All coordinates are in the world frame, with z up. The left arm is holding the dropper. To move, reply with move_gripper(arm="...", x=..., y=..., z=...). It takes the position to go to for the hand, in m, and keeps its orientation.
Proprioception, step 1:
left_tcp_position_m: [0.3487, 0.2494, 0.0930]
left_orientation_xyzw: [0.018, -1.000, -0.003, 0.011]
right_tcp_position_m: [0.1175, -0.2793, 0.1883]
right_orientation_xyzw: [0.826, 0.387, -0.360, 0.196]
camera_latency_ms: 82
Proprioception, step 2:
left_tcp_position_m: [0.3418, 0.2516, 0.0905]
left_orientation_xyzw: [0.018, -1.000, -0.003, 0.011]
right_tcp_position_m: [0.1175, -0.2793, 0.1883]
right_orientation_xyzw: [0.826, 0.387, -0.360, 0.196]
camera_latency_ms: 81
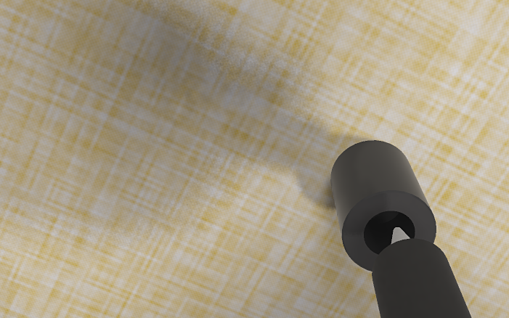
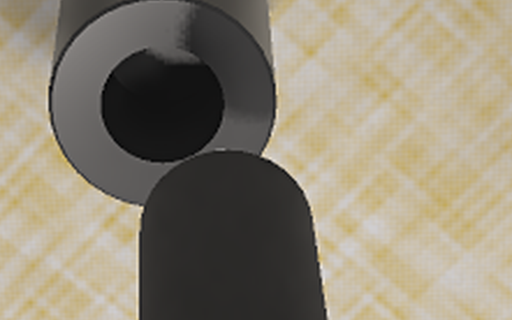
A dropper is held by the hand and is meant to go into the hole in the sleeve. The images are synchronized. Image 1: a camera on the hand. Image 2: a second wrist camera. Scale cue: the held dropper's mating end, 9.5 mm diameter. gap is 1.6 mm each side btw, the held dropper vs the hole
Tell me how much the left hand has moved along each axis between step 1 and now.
[-0.0069, 0.0022, -0.0025]

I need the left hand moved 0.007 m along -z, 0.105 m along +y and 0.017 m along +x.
move_gripper(arm="left", x=0.3588, y=0.3566, z=0.0835)

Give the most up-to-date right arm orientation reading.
[0.826, 0.387, -0.360, 0.196]

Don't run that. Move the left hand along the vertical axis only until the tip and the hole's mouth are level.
move_gripper(arm="left", x=0.3418, y=0.2516, z=0.0811)
